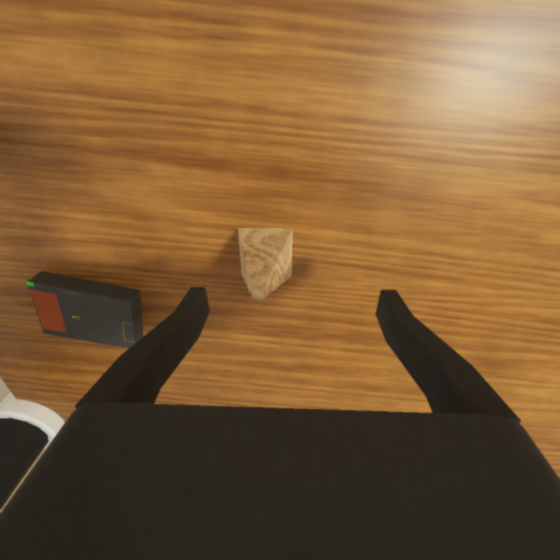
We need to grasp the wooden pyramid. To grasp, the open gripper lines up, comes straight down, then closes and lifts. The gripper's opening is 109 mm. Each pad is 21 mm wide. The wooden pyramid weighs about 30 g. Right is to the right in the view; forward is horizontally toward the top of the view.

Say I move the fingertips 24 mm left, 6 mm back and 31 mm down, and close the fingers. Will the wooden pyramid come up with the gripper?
Yes.
